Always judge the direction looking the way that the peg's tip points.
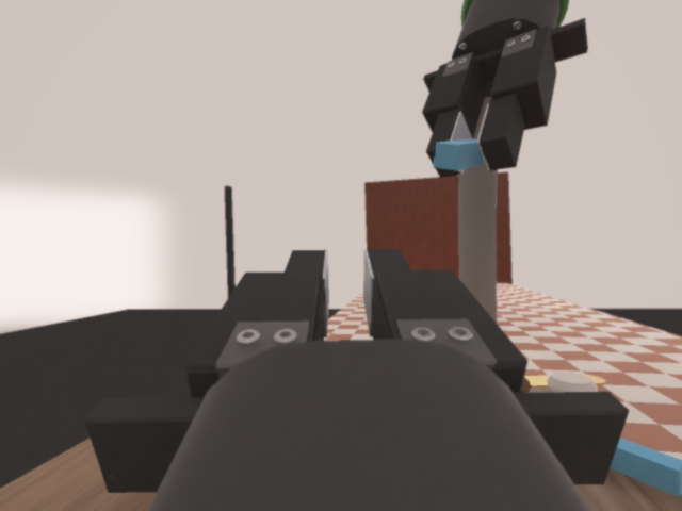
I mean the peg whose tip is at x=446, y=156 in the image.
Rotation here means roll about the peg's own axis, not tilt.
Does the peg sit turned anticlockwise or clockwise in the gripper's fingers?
anticlockwise
